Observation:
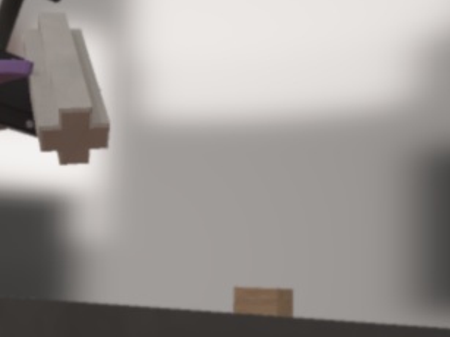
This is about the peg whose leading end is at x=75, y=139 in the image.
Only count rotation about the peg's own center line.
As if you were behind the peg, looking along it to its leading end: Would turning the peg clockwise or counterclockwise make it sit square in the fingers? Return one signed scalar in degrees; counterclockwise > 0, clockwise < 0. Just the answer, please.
25
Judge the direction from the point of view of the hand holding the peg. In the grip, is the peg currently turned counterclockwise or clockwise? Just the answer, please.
clockwise
